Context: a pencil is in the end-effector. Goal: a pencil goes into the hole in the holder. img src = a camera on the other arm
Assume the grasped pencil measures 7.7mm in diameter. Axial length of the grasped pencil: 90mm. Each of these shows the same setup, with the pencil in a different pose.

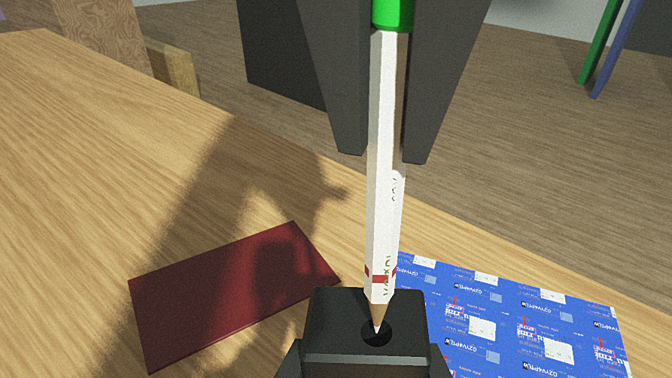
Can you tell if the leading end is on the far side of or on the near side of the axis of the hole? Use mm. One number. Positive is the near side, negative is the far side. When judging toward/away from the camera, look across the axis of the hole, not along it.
0.0
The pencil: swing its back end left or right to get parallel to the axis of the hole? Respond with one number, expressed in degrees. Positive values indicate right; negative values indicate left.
0.0
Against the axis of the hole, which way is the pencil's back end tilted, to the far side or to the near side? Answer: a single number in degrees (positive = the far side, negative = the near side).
0.0
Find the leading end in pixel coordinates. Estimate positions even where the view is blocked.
(376, 332)
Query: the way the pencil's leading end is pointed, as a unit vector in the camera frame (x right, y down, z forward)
[-0.03, 0.81, 0.59]
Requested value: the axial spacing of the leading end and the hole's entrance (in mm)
0.1 mm

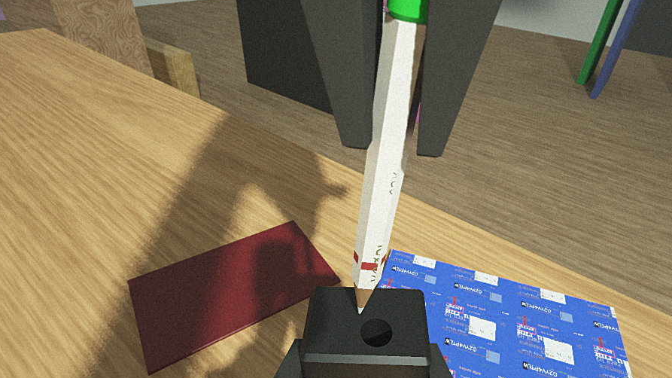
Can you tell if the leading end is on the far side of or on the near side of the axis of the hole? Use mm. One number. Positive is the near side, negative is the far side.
-4.0
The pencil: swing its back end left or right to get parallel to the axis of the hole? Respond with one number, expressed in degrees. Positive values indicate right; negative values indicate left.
-5.1
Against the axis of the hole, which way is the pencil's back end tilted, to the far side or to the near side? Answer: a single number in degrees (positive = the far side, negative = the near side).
-5.6
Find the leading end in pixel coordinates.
(359, 312)
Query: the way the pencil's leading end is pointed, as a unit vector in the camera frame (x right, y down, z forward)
[-0.11, 0.74, 0.66]
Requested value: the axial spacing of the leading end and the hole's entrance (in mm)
3.3 mm

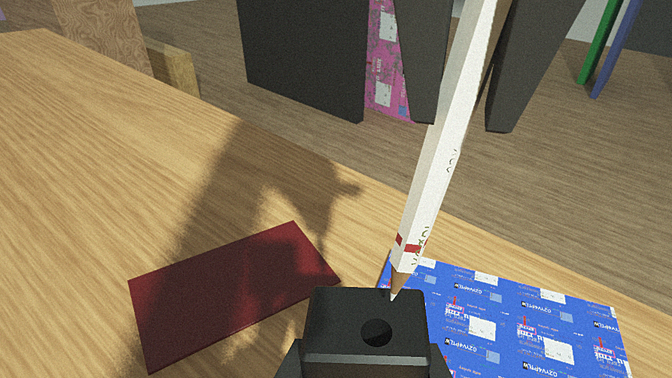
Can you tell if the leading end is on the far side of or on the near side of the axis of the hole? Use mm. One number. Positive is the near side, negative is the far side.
-6.6
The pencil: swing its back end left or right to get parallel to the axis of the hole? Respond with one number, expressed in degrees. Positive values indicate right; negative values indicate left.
-7.7
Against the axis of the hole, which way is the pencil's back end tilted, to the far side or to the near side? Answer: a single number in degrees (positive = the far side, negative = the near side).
-3.6
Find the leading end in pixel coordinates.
(391, 299)
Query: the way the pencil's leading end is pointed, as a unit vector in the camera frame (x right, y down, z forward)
[-0.15, 0.76, 0.64]
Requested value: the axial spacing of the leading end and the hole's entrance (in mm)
6.5 mm
